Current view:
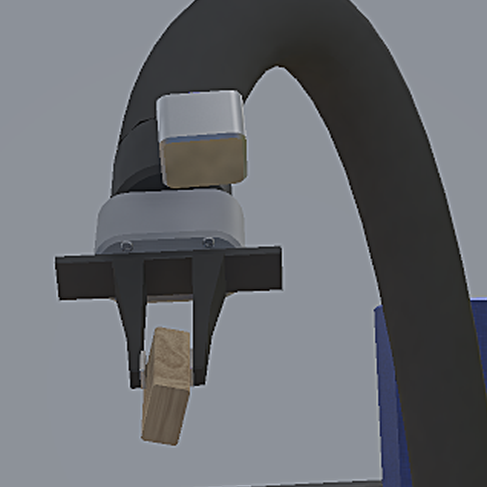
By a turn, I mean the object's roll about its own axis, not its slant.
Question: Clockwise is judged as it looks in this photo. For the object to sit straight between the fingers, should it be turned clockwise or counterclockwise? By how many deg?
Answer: 15° counterclockwise

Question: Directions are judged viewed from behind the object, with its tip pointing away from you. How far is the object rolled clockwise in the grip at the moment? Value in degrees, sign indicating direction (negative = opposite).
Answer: -15
